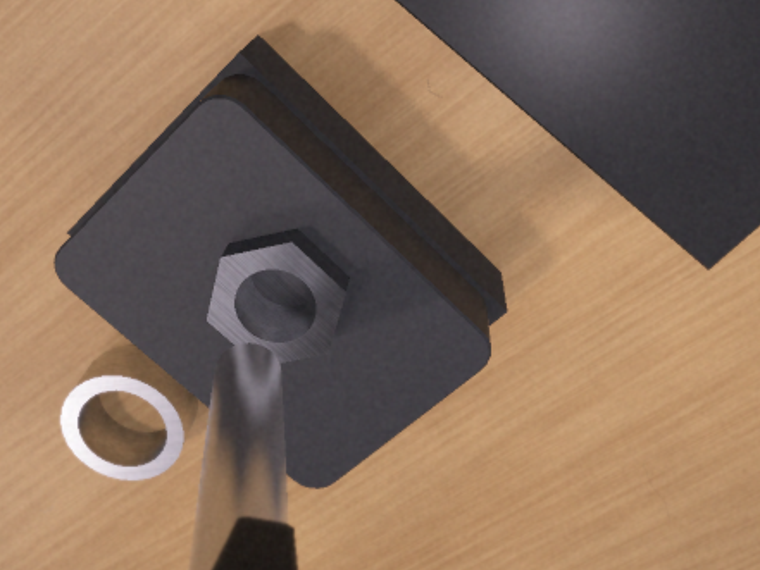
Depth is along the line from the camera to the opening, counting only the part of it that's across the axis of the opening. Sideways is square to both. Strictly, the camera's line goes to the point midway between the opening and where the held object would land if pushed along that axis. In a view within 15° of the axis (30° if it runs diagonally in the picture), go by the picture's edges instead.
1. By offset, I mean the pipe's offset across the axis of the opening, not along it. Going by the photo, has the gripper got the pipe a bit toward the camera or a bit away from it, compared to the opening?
A bit away from the camera, 7.0 mm.
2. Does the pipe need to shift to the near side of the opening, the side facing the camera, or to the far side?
near
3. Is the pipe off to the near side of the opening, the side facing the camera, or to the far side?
far
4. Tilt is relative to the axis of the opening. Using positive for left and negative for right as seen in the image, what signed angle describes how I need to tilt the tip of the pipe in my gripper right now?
-7.9°
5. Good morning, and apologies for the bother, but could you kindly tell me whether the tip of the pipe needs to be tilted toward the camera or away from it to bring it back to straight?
Toward
